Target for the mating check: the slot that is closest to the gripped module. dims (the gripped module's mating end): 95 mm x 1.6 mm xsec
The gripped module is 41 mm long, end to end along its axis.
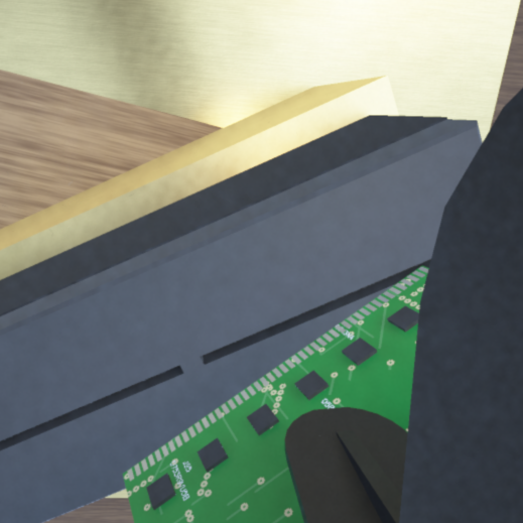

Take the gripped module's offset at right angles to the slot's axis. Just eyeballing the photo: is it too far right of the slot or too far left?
It's too far left.

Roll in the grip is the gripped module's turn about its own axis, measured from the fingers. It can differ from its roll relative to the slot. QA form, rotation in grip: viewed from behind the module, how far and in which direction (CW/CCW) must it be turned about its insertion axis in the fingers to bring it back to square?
26° CW

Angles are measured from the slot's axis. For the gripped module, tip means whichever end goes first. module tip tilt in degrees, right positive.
-14

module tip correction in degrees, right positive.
14

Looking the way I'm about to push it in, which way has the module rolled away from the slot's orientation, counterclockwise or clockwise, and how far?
Counterclockwise, 5°.

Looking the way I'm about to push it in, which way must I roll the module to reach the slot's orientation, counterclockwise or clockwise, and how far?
Clockwise, 5°.

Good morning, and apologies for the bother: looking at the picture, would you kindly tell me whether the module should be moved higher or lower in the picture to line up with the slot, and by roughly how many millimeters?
Higher, by 4.5 mm

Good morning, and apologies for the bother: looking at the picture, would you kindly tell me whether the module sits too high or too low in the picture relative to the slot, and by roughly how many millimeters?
Too low, by 4.5 mm

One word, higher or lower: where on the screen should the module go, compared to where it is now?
higher
